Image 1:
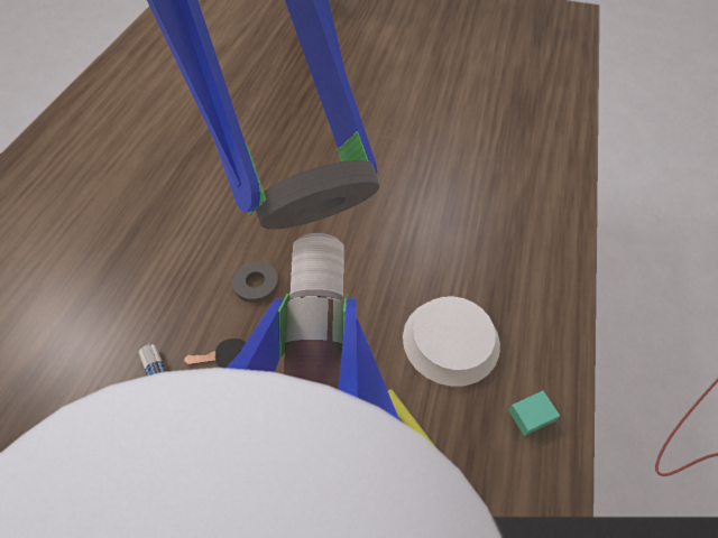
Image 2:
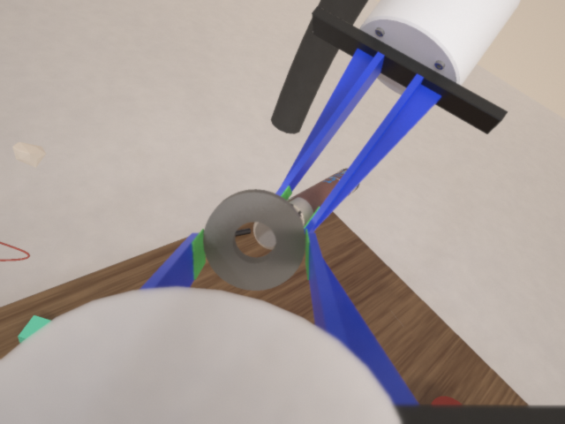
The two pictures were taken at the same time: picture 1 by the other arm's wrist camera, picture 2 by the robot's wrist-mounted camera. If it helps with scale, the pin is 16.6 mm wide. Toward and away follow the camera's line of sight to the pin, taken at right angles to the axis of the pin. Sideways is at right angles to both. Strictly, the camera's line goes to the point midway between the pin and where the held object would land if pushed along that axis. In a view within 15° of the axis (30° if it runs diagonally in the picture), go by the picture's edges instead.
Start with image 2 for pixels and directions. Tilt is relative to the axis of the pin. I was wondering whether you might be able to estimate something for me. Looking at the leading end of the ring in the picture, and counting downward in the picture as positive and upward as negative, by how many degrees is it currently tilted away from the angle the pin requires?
-12°

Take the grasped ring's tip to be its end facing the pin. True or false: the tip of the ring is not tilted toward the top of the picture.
False

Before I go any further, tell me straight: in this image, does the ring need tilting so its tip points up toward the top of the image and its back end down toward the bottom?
No

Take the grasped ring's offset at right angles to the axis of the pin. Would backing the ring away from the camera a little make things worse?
No

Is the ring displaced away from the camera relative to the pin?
No

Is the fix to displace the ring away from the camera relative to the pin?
Yes

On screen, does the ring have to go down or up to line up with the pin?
Down

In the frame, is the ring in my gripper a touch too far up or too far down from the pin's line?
up

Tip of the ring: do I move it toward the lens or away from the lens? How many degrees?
Toward the lens, 22°
